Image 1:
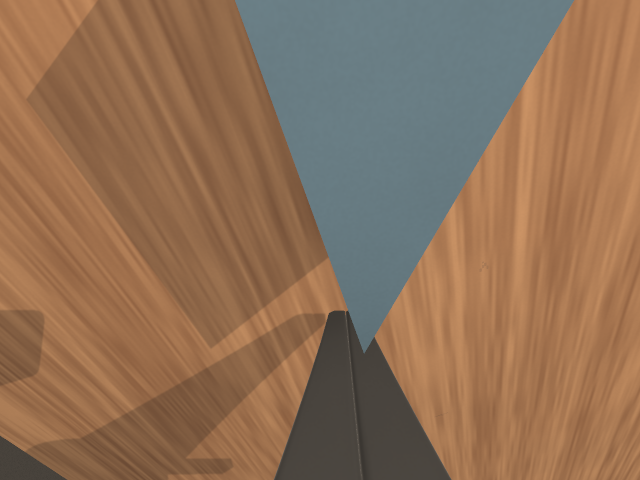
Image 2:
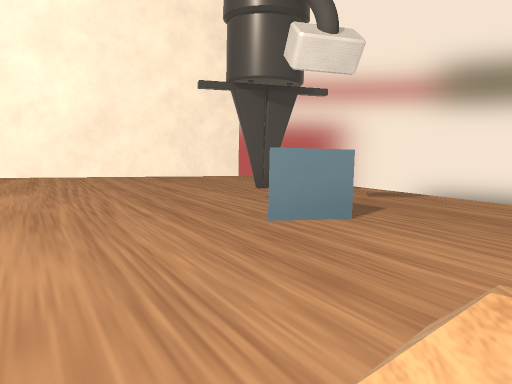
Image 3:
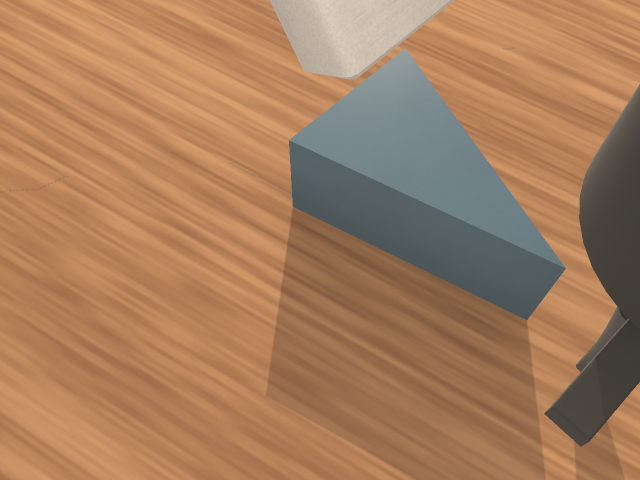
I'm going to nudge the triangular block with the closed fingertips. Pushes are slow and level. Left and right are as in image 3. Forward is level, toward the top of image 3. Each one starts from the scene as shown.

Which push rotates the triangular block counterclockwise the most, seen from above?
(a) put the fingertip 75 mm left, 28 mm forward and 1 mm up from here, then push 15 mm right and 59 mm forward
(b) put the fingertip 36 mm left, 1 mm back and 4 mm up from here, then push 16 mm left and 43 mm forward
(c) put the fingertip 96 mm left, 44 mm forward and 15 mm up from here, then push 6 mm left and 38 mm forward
(b)

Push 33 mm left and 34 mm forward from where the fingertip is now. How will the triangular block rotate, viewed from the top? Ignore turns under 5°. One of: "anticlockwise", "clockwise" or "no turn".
no turn

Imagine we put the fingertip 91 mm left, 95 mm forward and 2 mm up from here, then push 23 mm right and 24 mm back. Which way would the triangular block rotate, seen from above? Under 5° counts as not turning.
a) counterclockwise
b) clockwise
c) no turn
c
